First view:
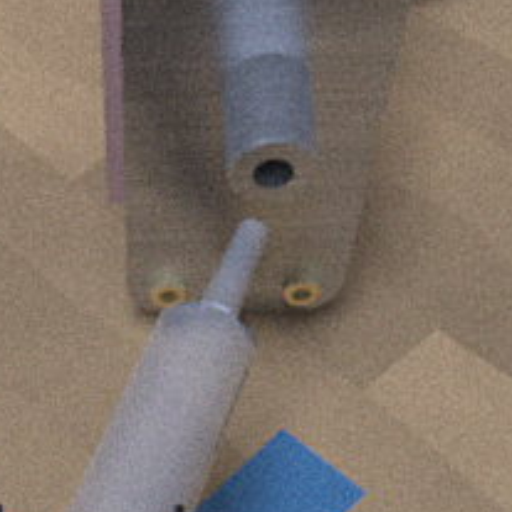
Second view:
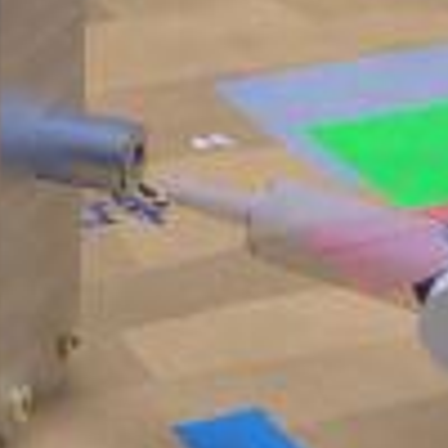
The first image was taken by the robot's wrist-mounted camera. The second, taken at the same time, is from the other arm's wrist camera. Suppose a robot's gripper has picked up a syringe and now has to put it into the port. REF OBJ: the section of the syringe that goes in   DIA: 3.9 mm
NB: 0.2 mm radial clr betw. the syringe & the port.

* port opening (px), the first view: x=273, y=173
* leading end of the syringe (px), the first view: x=253, y=231
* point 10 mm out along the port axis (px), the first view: x=279, y=250
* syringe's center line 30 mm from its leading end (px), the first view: x=153, y=461
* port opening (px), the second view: x=137, y=159
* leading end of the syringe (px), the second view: x=173, y=190
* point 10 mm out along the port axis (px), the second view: x=214, y=173
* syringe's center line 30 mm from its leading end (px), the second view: x=380, y=253
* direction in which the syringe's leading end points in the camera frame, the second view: [-0.72, -0.31, 0.62]
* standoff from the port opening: 5.7 mm
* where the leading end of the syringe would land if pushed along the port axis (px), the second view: x=130, y=182
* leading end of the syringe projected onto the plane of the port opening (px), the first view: x=250, y=189

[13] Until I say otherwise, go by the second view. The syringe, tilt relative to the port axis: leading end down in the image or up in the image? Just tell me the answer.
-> up

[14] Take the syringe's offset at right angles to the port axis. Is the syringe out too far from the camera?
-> No

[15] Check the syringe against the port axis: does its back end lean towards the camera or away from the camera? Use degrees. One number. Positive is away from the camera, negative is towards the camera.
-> -20

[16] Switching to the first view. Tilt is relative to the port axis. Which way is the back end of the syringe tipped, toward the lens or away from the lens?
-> Toward the lens

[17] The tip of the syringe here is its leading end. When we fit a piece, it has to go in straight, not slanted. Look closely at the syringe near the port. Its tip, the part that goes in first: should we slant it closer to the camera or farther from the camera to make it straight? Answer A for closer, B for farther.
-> A
